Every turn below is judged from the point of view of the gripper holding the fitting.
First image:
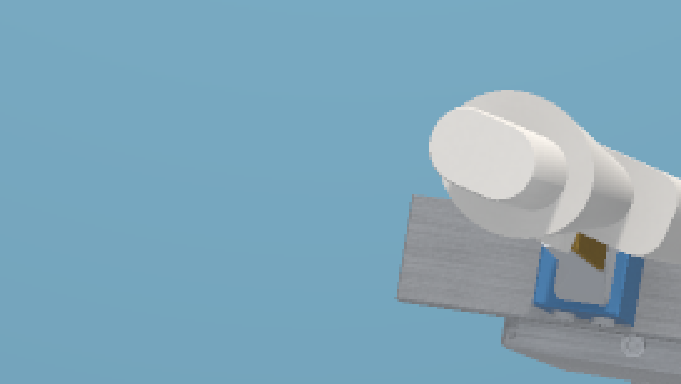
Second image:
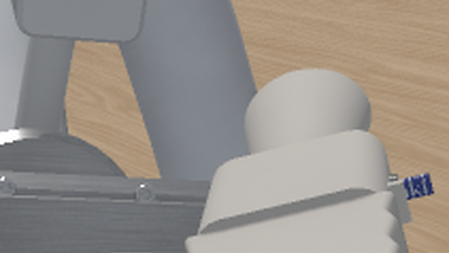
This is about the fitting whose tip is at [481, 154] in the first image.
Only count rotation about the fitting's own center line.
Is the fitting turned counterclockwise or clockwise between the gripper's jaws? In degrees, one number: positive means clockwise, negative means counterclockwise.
-16
